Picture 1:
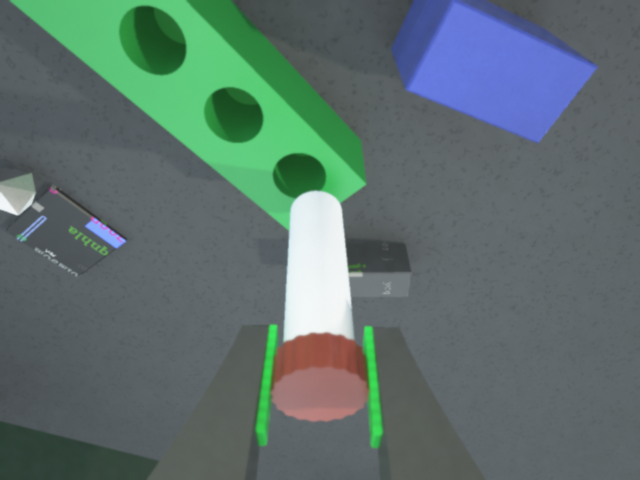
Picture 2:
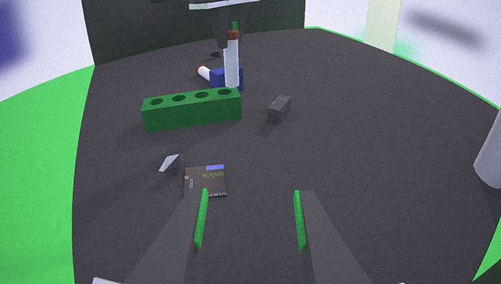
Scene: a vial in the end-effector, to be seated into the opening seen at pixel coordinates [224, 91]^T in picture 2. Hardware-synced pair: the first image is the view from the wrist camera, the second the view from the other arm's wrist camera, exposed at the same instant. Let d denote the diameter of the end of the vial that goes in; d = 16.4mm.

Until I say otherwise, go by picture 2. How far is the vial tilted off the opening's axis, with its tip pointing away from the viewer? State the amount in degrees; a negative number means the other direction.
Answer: -2
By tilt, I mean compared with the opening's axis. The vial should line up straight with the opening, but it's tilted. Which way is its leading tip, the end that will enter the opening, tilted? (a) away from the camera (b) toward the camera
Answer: b
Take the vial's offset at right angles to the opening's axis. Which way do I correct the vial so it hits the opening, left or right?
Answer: left
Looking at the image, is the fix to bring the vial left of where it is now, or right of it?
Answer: The fix is to bring it left.
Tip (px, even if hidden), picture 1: [316, 210]
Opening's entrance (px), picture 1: [299, 176]
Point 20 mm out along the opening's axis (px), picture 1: [295, 213]
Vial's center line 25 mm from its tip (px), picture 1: [317, 262]
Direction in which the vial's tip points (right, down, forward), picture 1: [-0.02, -0.63, 0.78]
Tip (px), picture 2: [232, 85]
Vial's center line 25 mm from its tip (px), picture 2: [231, 66]
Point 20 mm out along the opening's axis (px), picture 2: [223, 76]
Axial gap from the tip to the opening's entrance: 7.5 mm
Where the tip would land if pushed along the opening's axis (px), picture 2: [232, 91]
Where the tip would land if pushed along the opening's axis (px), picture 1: [316, 197]
